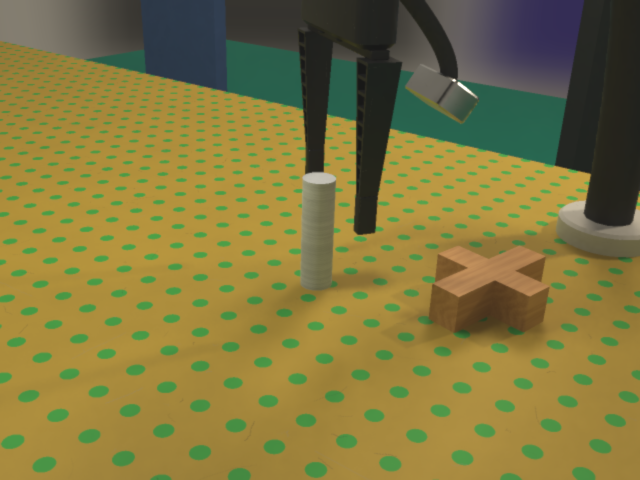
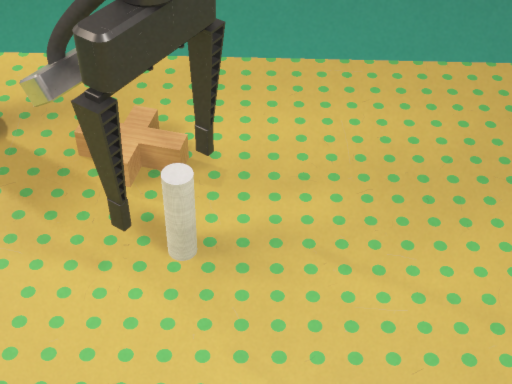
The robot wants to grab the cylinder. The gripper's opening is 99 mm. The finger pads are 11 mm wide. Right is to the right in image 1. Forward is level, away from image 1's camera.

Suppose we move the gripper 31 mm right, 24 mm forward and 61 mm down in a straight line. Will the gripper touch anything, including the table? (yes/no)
no
